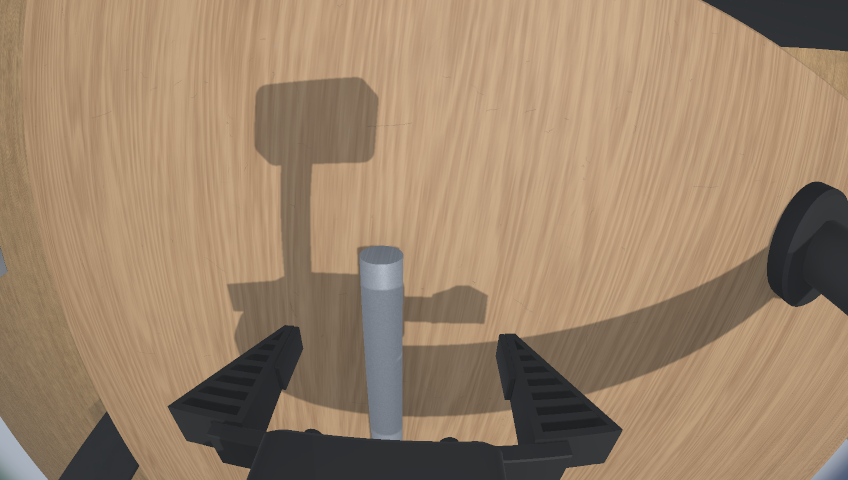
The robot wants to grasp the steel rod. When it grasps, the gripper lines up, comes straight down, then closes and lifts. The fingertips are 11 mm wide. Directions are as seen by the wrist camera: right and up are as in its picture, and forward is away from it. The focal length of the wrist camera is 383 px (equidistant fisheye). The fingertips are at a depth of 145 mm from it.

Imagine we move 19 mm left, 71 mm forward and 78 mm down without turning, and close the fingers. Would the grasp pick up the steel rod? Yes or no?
No
